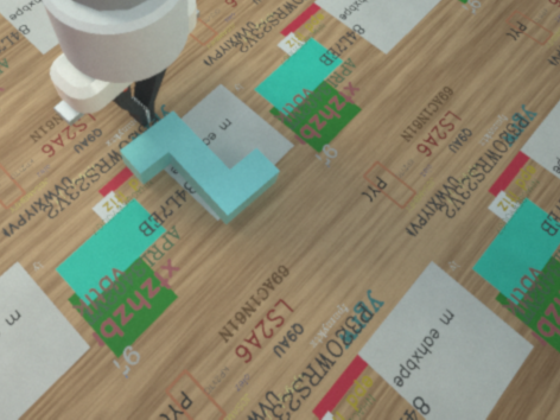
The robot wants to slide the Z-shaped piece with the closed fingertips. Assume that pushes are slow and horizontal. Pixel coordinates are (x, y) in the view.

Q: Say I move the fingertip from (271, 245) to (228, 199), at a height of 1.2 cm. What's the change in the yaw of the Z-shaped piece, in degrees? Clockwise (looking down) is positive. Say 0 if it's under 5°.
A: 0
